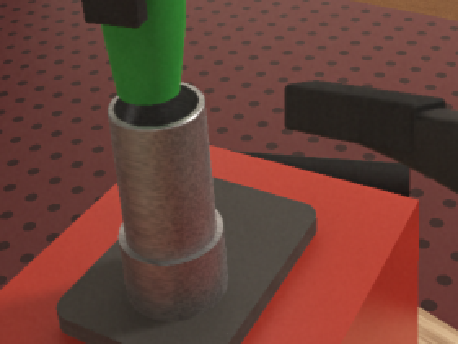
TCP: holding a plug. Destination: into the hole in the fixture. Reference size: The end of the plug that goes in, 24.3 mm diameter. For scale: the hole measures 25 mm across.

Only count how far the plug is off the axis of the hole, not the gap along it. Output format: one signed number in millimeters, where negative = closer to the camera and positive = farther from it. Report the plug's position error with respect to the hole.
2.3
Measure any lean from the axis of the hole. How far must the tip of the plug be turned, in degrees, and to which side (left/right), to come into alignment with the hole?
2.4 degrees, right
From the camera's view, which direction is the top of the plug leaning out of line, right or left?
Right
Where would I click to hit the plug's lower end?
(148, 90)
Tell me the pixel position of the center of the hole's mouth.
(156, 103)
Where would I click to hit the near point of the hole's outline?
(159, 125)
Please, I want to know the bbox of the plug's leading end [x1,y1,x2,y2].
[117, 76, 179, 105]
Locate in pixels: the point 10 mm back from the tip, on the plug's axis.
(146, 59)
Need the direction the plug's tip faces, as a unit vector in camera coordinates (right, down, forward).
[0.04, 0.95, 0.31]
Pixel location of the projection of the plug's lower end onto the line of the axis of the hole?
(155, 93)
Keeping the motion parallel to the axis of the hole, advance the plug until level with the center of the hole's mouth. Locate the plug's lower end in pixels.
(149, 100)
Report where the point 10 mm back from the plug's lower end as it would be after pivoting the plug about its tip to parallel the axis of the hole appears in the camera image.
(144, 59)
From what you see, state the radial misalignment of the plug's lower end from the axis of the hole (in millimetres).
2.9
